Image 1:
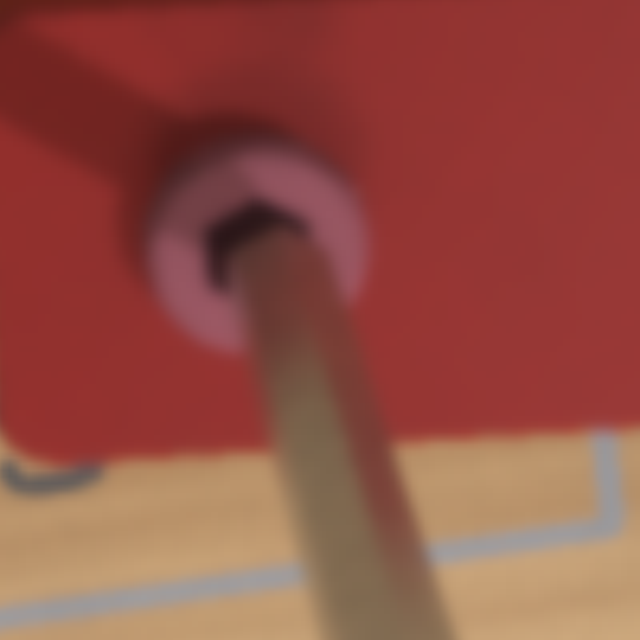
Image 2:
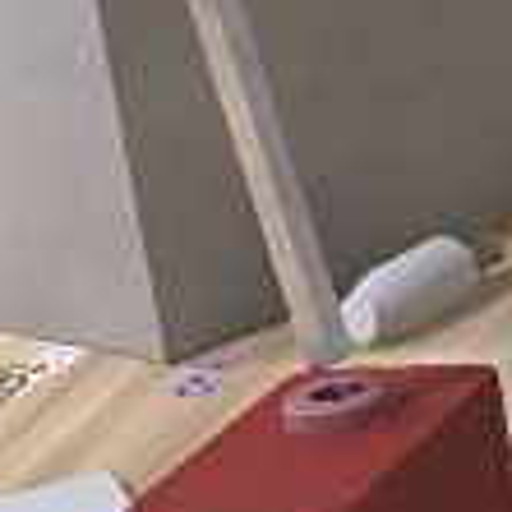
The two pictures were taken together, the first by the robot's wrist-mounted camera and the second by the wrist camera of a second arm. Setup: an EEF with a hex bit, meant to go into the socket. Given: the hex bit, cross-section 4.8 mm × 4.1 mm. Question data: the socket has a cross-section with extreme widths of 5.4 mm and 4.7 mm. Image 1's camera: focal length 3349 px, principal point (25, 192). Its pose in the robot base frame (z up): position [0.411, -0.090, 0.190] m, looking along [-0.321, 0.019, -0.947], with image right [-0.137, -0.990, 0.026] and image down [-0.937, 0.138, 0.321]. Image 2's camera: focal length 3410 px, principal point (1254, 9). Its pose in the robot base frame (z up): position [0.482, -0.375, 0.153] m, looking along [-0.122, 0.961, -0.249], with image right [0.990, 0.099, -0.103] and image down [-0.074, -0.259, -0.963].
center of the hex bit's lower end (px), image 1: (278, 273)
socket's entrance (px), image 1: (258, 253)
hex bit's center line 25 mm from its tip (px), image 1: (371, 586)
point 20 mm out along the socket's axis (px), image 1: (307, 430)
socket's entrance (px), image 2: (336, 391)
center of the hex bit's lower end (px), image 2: (330, 359)
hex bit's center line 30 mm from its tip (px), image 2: (229, 46)
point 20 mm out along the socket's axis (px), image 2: (298, 180)
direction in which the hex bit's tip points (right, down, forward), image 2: [0.23, 0.94, 0.25]
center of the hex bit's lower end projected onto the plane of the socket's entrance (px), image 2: (336, 393)
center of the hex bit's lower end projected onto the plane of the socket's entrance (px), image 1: (270, 247)
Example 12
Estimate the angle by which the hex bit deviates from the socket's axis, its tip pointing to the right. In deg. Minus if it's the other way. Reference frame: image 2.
7
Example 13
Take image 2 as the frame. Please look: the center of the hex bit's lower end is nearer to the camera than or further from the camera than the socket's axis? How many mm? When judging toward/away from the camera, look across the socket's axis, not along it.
nearer, 0.6 mm
